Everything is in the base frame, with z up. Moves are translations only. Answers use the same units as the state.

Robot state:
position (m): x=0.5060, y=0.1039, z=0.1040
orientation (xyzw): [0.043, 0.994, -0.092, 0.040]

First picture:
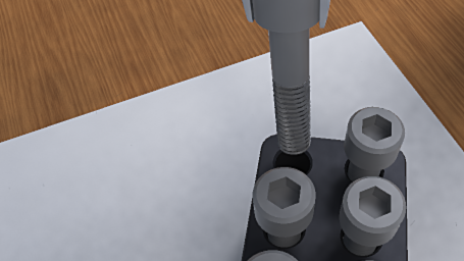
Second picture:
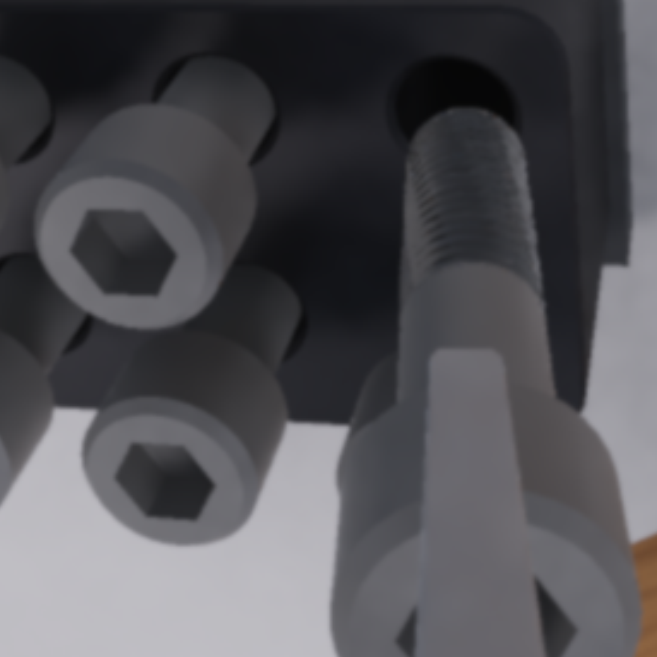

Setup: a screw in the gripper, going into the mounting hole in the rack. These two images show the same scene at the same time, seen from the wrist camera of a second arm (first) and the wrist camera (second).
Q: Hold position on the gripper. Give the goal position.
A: x=0.5060, y=0.1039, z=0.1040
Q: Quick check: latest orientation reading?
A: [0.043, 0.994, -0.092, 0.040]
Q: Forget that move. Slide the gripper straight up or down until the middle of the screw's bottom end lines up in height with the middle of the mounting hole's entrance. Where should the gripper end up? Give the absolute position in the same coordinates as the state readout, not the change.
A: x=0.5060, y=0.1039, z=0.0925
